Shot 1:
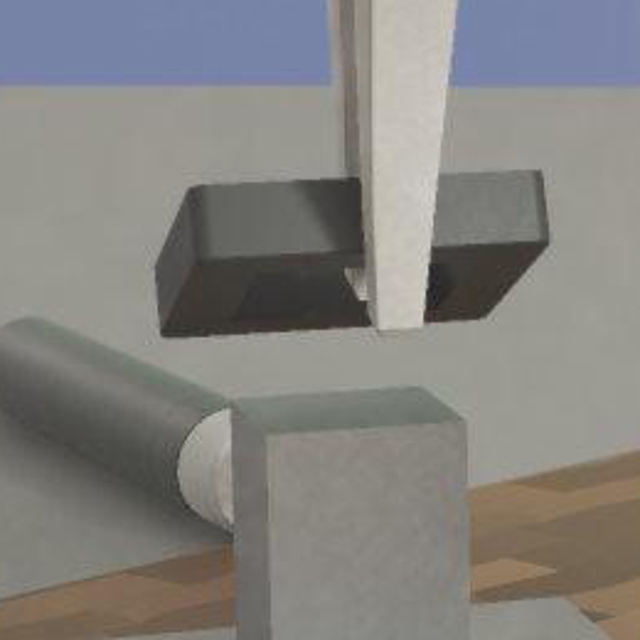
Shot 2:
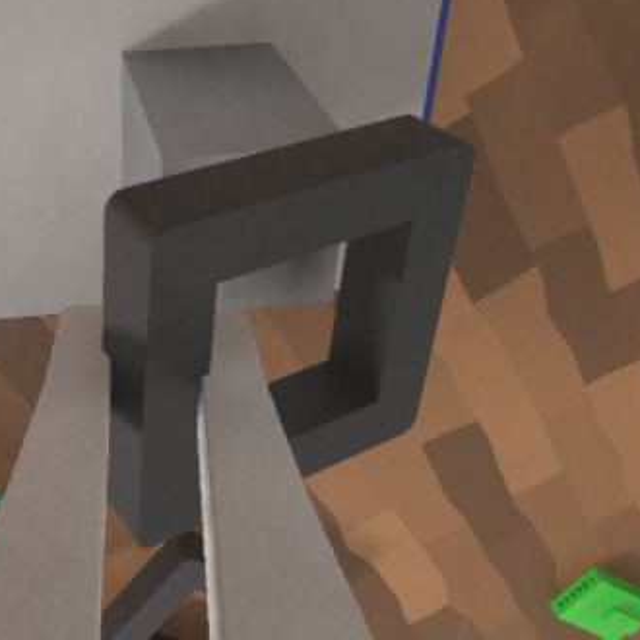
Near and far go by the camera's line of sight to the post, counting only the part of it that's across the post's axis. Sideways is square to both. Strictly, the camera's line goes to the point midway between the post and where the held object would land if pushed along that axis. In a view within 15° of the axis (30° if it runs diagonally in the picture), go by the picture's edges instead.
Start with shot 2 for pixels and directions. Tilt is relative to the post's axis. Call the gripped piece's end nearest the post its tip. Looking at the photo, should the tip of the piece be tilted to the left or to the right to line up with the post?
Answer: To the right.
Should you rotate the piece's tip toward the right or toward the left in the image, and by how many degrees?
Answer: Toward the right, 19.9°
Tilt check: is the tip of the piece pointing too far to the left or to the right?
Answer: left
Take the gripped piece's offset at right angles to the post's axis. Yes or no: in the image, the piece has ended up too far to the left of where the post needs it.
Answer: Yes
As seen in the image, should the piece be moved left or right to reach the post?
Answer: Right
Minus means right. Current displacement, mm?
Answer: 3.1 mm
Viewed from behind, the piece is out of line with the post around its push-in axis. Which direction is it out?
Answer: Clockwise
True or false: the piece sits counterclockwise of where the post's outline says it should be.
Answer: False.
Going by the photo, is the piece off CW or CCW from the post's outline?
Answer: It's off 1.8° CW.
